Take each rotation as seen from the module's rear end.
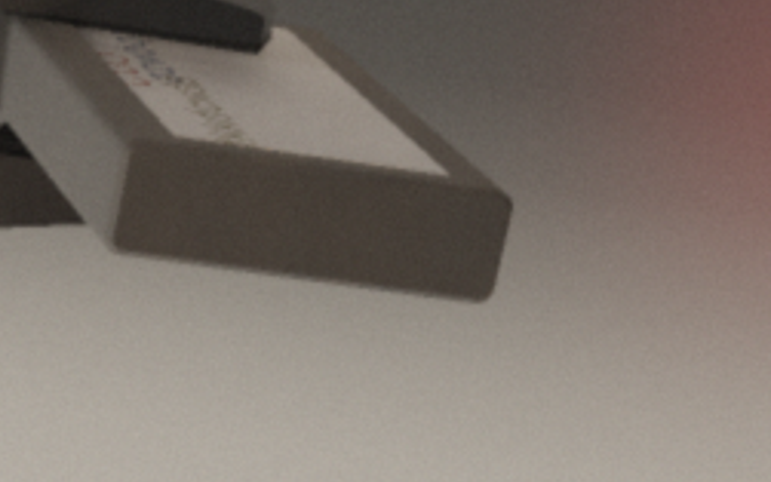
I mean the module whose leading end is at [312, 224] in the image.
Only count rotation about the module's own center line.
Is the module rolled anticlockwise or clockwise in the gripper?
Anticlockwise

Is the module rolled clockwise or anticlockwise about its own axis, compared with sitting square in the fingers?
Anticlockwise
